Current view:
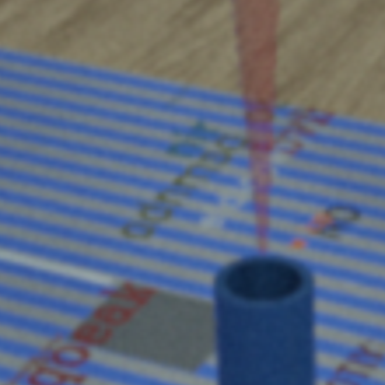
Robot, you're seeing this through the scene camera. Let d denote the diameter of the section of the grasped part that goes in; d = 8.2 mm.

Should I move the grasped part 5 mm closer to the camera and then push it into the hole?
Not yet. That move goes the wrong way. Move the grasped part 5 mm farther from the camera. Then slide it straight in.
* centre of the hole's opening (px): (263, 280)
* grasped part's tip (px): (262, 251)
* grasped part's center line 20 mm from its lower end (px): (259, 151)
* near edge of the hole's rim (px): (264, 301)
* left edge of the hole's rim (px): (224, 281)
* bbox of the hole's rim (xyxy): [224, 260, 303, 301]
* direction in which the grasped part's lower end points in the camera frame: [0.05, 0.88, 0.47]
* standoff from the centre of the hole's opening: 9 mm
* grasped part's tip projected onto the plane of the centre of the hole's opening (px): (264, 295)
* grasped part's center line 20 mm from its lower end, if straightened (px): (259, 150)
